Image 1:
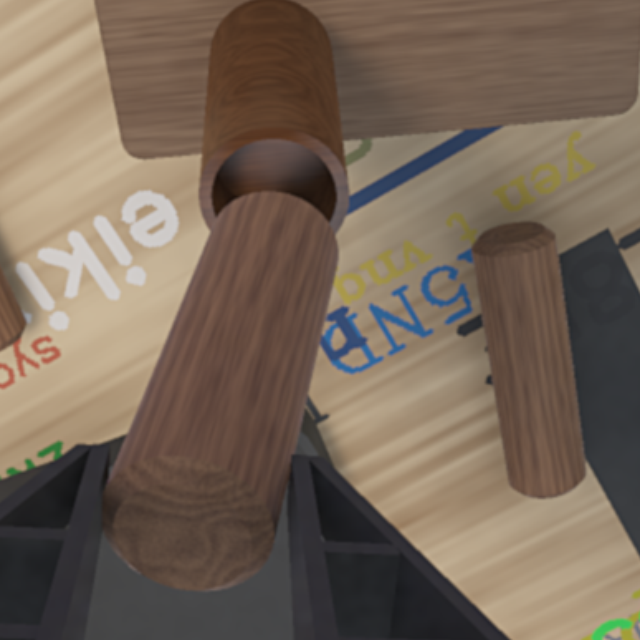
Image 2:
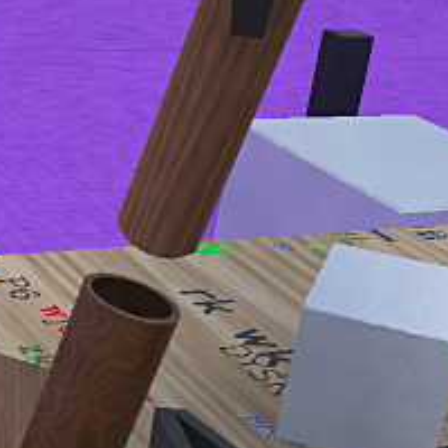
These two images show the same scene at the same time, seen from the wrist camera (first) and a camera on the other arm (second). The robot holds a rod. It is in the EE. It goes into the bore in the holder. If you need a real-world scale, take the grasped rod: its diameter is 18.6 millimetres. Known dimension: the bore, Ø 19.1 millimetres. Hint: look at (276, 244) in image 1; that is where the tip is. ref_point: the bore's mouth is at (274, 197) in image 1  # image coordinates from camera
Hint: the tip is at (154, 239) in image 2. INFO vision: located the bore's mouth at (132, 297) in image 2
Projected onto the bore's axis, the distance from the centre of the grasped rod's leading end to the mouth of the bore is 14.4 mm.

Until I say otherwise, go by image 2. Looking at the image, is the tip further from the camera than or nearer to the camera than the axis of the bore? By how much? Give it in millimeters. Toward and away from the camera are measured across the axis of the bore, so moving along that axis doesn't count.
further, 0.1 mm

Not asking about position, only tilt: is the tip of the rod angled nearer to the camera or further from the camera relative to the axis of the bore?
further
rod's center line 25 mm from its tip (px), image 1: (245, 339)
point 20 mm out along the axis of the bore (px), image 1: (275, 265)
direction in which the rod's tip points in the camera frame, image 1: [0.12, -0.59, 0.80]
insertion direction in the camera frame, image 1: [-0.05, -0.60, 0.80]
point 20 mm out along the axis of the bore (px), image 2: (164, 216)
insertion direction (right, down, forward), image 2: [-0.31, 0.85, 0.43]
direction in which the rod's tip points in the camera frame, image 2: [-0.28, 0.77, 0.57]
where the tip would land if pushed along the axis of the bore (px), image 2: (131, 297)
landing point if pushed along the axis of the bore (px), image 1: (274, 197)
